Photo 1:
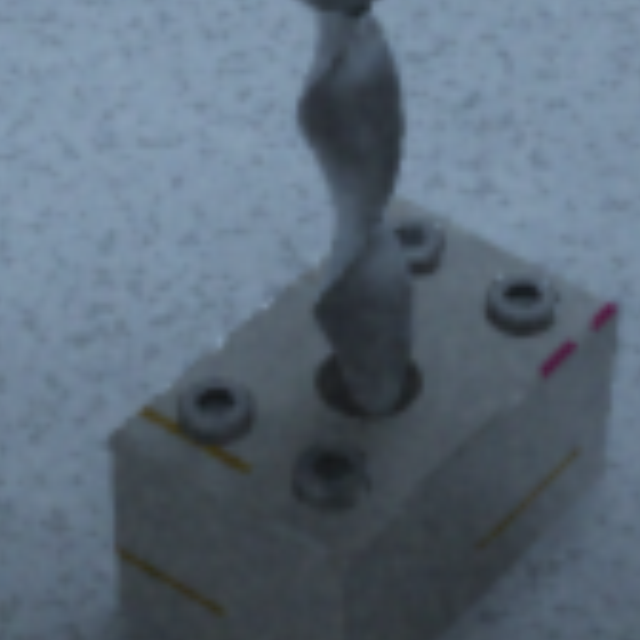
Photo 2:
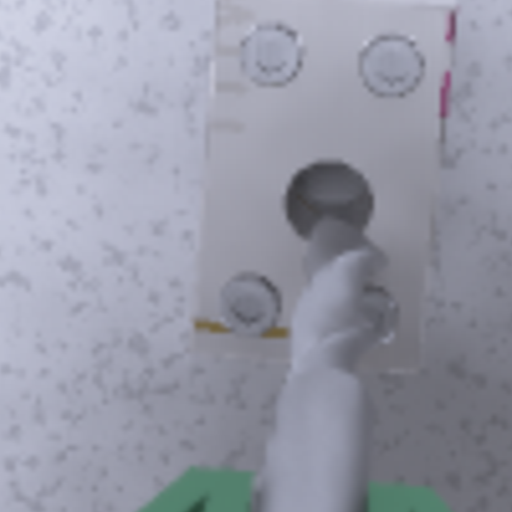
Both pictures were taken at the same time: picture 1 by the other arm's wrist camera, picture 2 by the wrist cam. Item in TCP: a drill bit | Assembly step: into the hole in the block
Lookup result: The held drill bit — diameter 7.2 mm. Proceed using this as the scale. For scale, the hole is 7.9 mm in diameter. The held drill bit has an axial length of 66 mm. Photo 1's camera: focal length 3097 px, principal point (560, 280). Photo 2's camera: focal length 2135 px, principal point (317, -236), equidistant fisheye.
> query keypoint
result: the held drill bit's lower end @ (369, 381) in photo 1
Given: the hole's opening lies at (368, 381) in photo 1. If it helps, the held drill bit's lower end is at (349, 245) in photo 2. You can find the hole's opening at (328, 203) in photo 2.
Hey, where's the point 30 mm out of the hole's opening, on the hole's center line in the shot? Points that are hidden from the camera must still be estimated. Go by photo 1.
(376, 54)
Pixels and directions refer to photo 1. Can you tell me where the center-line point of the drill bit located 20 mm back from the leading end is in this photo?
(354, 174)
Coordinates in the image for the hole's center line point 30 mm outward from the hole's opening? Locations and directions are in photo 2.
(319, 297)
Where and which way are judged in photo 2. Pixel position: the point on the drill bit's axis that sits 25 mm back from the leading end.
(334, 351)
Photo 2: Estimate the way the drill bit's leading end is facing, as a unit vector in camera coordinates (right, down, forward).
[0.06, -0.11, 0.99]
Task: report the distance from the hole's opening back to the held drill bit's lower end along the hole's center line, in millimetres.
3
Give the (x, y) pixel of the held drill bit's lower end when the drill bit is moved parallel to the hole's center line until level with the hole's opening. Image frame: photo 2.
(349, 236)
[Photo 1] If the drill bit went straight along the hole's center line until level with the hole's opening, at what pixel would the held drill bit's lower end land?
(368, 414)
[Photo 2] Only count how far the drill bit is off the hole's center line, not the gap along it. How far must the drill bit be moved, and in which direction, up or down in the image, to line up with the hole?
3 mm up
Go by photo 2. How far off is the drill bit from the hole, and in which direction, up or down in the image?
3 mm down
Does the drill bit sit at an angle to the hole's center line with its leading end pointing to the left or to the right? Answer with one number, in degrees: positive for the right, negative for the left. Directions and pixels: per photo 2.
+1.8
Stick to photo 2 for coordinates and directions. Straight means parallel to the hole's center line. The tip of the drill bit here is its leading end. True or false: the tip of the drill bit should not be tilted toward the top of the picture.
True
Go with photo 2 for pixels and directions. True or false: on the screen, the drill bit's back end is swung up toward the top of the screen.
False
